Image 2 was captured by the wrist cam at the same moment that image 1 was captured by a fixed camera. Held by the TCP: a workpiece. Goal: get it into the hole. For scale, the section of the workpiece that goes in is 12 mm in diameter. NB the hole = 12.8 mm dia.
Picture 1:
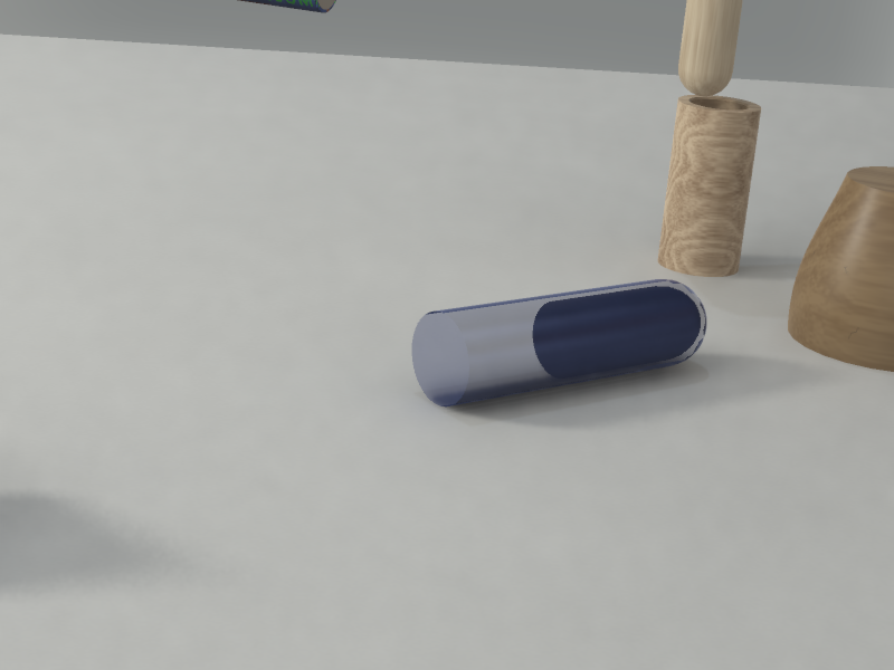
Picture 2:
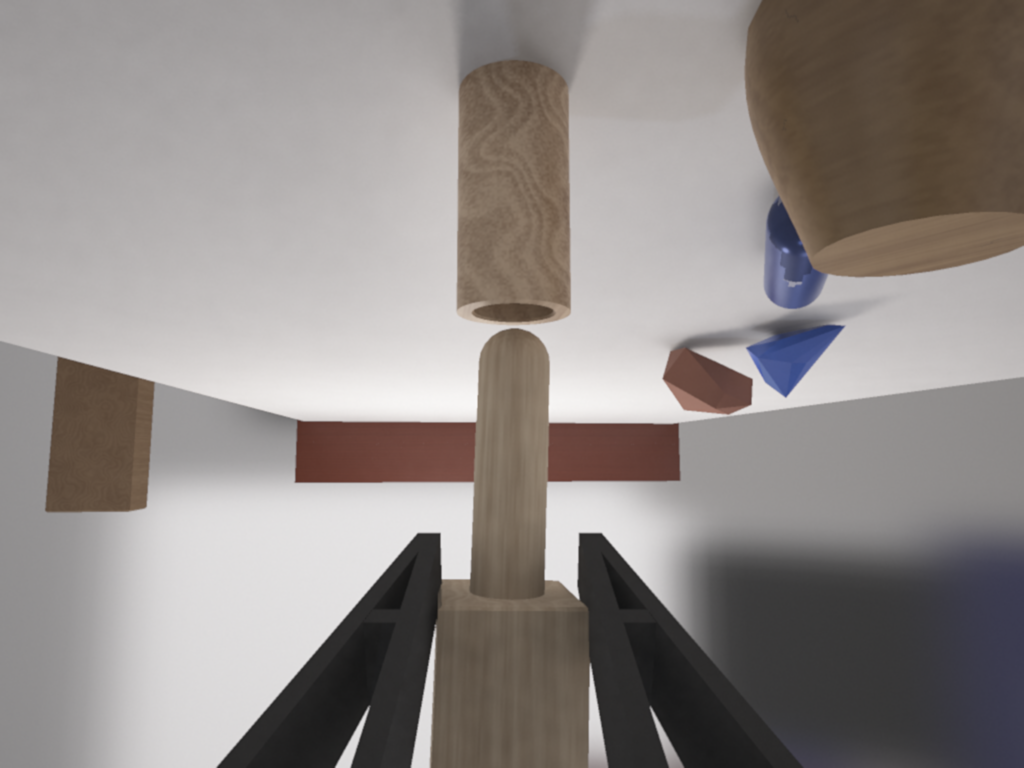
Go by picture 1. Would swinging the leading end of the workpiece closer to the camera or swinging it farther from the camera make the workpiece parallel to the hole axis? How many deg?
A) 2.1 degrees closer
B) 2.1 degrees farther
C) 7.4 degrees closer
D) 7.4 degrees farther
B
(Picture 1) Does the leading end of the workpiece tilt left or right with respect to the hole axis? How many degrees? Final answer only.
left, 0.2 degrees
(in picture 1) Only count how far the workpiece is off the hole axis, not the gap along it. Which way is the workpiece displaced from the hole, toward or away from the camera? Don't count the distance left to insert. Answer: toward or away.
toward
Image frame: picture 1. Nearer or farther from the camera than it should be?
nearer
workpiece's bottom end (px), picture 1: (702,95)
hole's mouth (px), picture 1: (719,103)
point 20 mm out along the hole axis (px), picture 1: (731,13)
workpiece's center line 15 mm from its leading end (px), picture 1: (711,27)
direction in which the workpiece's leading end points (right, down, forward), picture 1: [-0.09, 0.95, 0.28]
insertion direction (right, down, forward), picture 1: [-0.09, 0.94, 0.32]
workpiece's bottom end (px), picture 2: (515,329)
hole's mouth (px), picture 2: (513,313)
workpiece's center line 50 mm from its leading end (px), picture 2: (505,640)
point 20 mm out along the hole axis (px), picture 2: (513,438)
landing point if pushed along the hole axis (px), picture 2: (515,319)
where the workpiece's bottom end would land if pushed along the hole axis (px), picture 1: (701,103)
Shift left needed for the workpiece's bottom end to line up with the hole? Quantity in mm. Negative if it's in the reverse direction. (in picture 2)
0.3
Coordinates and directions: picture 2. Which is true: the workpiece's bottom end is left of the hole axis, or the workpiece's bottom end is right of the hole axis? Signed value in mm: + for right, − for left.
0.3
